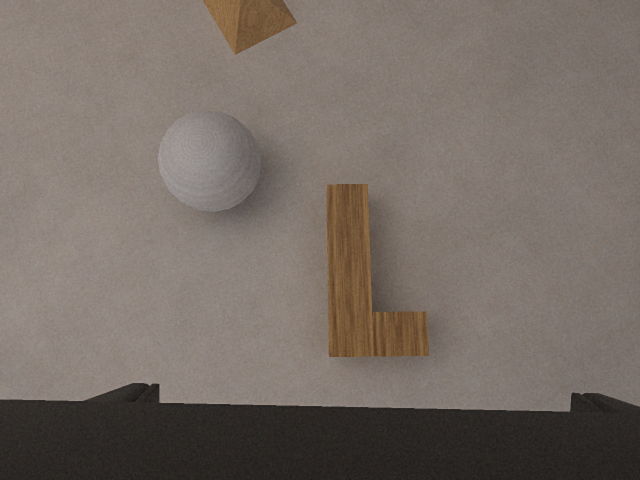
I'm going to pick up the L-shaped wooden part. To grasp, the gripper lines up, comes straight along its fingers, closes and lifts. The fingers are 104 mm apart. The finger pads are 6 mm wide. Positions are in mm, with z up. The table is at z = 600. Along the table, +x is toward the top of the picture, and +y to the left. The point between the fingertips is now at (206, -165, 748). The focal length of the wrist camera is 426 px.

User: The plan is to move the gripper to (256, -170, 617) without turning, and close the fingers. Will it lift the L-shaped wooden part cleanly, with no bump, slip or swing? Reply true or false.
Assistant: true

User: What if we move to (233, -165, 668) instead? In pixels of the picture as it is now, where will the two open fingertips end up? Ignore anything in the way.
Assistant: (229, 298) and (460, 303)

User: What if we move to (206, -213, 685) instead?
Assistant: (339, 365) and (599, 371)

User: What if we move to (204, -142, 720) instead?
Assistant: (119, 385) and (447, 392)

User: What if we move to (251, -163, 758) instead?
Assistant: (151, 209) and (565, 218)

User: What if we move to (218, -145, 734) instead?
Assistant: (113, 340) and (470, 348)

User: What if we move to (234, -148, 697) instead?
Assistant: (171, 291) and (442, 297)

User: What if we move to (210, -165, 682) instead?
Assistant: (220, 354) and (474, 359)
